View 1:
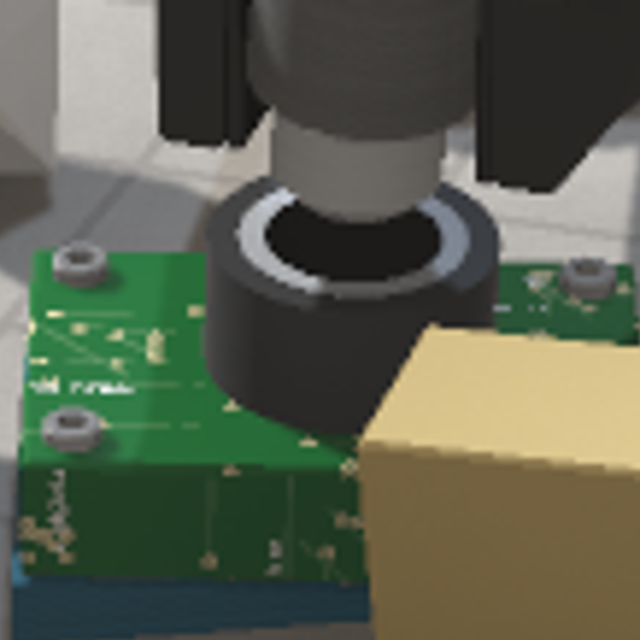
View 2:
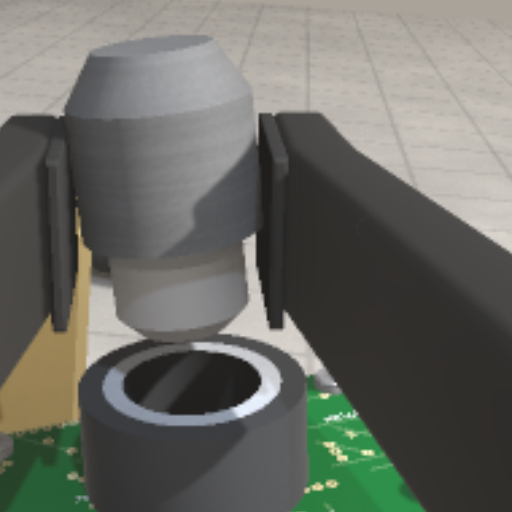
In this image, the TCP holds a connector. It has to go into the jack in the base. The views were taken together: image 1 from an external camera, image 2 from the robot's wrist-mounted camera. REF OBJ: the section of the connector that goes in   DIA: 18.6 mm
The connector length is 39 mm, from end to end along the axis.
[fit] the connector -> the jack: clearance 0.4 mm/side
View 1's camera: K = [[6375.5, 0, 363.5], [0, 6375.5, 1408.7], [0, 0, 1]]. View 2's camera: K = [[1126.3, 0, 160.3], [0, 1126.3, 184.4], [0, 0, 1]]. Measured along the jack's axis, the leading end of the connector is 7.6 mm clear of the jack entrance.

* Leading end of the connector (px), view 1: [353, 188]
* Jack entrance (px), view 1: [353, 236]
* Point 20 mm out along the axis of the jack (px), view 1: [359, 70]
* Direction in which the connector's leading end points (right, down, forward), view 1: [-0.08, 0.72, 0.69]
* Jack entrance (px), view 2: [191, 381]
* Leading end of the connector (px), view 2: [184, 323]
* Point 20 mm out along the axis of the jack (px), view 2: [185, 246]
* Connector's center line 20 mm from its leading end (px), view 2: [168, 185]
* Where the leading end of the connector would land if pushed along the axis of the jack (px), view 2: [187, 372]
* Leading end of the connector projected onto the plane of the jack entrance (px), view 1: [351, 250]

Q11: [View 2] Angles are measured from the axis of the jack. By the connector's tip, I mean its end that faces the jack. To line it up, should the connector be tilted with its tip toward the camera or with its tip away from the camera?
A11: Tilt it 3° with its tip away from the camera.

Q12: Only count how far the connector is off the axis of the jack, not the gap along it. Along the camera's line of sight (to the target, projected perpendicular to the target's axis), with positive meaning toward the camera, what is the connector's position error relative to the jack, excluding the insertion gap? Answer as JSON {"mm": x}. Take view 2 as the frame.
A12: {"mm": -3}

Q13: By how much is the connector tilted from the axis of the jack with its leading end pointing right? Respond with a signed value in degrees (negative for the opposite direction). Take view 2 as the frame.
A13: 4

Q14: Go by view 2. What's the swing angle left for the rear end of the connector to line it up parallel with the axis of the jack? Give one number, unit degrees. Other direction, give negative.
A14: -4

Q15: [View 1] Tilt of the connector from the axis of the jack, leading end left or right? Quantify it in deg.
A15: 3 deg left

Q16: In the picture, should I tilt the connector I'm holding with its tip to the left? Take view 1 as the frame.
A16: No
